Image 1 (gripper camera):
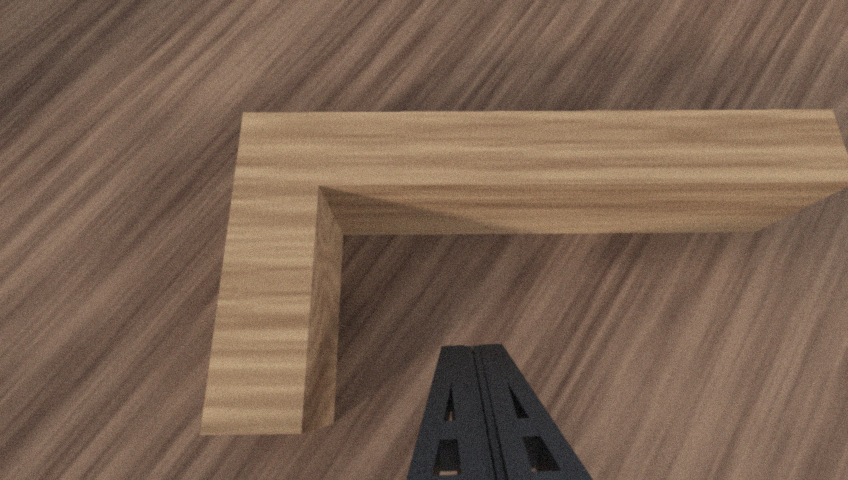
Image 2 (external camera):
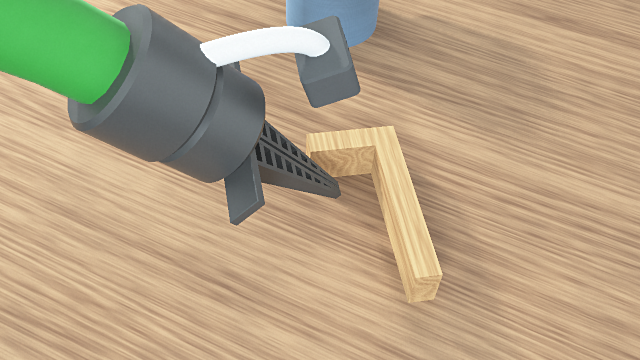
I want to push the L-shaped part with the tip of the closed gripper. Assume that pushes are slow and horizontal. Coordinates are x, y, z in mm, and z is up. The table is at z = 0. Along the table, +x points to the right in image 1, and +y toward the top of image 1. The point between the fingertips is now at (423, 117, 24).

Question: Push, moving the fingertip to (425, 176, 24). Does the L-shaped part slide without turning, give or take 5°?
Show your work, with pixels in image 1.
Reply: The push goes from (471, 355) to (472, 101).
In image 1, it goes mostly up.
The center of mass is at (466, 212). Projected to the push's height, it's at (470, 199).
The push's line passes through the center of mass.
Pushing up, through the center of mass, slides it with almost no turn.
Answer: Yes
